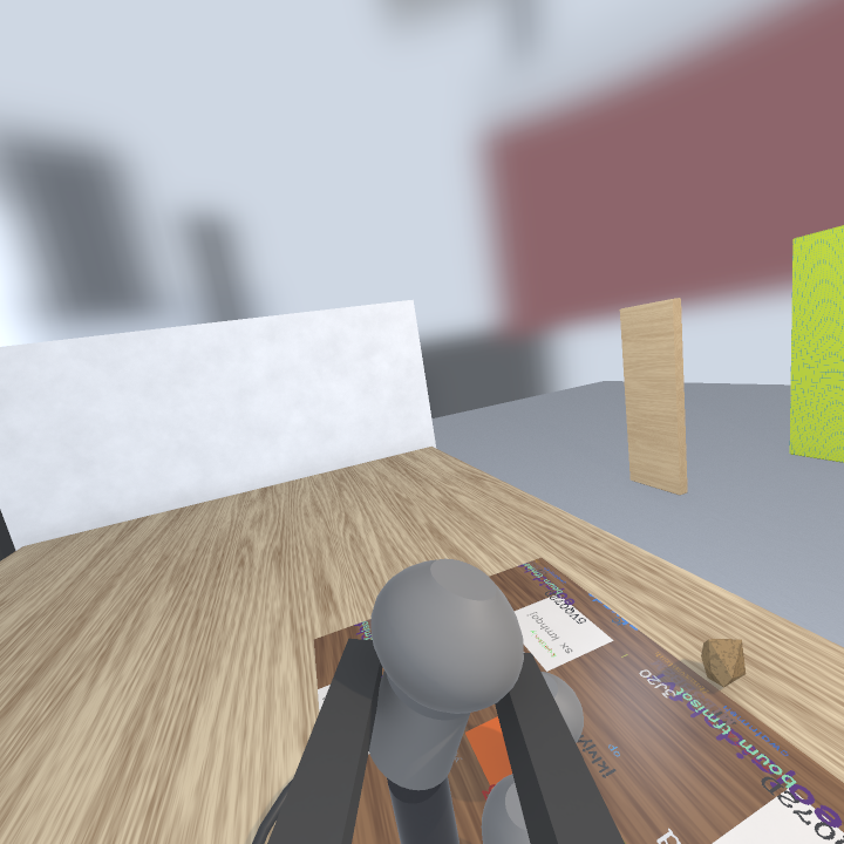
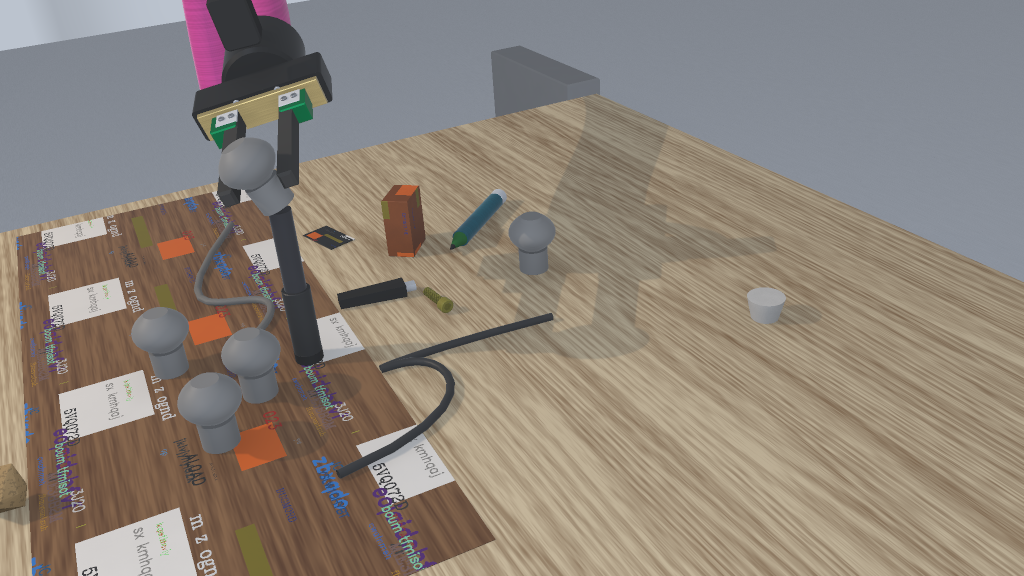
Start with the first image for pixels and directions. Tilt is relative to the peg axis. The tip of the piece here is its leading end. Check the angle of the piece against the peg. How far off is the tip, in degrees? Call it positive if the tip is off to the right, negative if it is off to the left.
-24.8°
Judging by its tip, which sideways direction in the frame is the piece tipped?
Left
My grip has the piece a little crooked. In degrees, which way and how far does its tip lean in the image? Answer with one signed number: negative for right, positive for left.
24.8°
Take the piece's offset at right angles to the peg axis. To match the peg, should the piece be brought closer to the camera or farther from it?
Closer
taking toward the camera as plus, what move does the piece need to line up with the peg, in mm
+3.8 mm
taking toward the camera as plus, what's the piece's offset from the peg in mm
-3.8 mm
